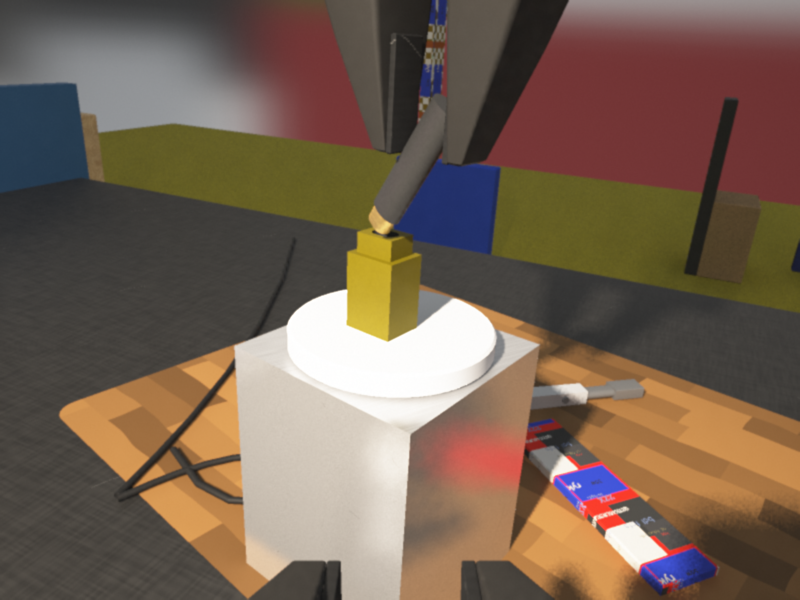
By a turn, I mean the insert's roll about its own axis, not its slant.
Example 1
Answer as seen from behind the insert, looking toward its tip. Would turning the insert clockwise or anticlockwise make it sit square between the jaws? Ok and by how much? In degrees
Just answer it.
17° anticlockwise
